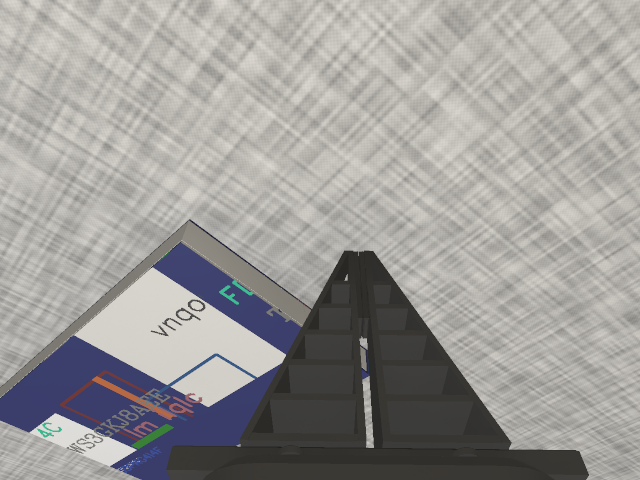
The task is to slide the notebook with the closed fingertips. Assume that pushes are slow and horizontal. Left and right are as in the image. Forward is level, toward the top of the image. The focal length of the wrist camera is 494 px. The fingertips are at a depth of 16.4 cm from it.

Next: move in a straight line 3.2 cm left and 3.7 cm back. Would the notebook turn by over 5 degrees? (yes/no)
no

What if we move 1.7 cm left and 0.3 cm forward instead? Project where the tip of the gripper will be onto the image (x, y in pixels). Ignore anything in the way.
[307, 252]

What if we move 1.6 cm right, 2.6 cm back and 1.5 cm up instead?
[404, 349]

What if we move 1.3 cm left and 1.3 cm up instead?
[319, 287]

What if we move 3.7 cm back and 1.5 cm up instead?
[354, 365]

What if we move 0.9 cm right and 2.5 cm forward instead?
[393, 198]
